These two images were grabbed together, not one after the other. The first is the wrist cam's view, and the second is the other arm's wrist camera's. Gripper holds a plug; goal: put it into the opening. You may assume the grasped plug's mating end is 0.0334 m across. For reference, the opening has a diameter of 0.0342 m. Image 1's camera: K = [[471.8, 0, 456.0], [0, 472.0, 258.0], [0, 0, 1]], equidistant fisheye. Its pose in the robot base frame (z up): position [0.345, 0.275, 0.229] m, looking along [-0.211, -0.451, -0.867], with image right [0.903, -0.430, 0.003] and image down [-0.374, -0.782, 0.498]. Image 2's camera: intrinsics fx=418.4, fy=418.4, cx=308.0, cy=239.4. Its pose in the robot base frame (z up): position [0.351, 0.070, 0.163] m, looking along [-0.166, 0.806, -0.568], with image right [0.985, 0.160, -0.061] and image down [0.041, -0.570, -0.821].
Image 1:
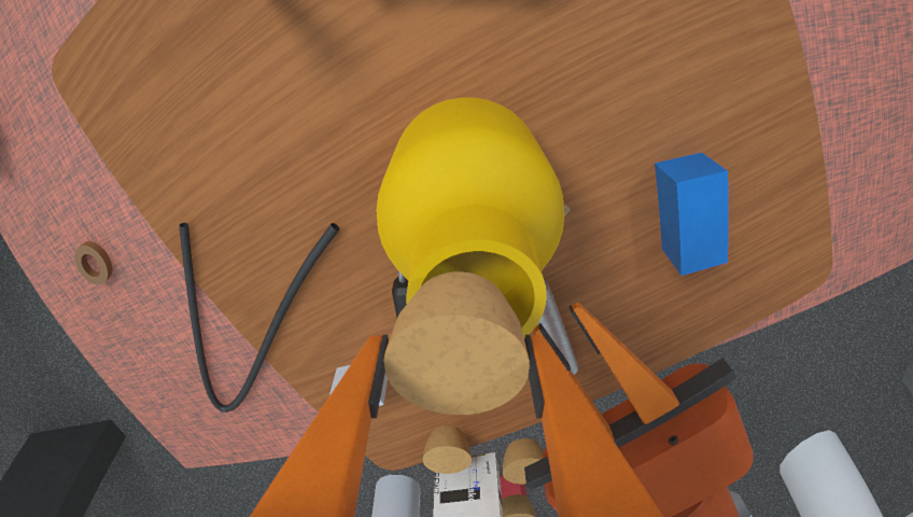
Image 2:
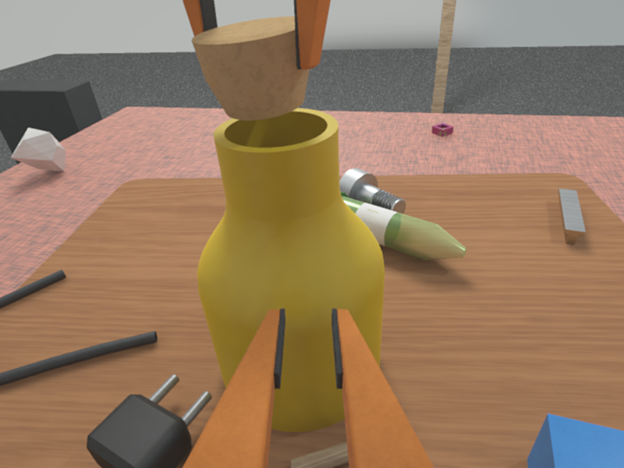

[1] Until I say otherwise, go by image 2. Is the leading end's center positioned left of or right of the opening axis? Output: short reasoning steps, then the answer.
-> Leading end at (265, 105), opening at (275, 127)
Gap along the axis ≈ 6.3 mm
Pushed straight in, it lands at (267, 123)
Its miss has a component of 8.2 px left
Scale that way ≈ 2.99 px/mm
Offset = 8.2 / 2.99 = 2.7 mm
=> left
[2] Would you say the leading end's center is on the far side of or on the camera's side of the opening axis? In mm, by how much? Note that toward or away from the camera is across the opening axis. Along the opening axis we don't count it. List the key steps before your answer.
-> Image 2: leading end at (265, 105), opening at (275, 127)
Image 1: leading end at (459, 310), opening at (476, 302)
Let g be the gap along the axis, d the offset away from image 2's camera, and s the offset to the right in image 2
s ≈ -2.8 mm
In image 2 it looks 7.4 mm out along the axis: 0.94 g + 0.33 d = 7.4
In image 1 it looks 1.9 mm out along the axis: 0.58 g - 0.66 d - 0.49 s = 1.9
Solving: g = 6.2 mm, d = 4.7 mm
=> far side, 4.7 mm
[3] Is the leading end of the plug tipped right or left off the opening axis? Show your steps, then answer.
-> Leading end at (265, 105)
20 mm back along its center line: (252, 40)
If it were straight, that would be at (257, 39)
The difference has a component of 4.7 px left
At about 3.31 px/mm, that's 4.7 / 3.31 = 1.4 mm
Its back end leans asin(1.4 / 20) = 4° that way, so its leading end points right
=> right
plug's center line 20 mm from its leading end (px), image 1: (456, 361)
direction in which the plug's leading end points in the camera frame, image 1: [0.04, -0.55, 0.83]
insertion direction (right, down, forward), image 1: [0.00, -0.50, 0.87]
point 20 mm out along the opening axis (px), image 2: (269, 63)
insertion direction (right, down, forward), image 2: [0.06, 0.82, 0.57]
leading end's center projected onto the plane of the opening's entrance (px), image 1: (459, 297)
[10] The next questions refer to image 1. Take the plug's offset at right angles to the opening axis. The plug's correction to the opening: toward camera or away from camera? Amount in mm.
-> Away from camera, 1.9 mm.
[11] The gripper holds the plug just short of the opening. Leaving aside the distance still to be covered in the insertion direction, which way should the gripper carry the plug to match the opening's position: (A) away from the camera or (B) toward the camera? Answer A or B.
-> A
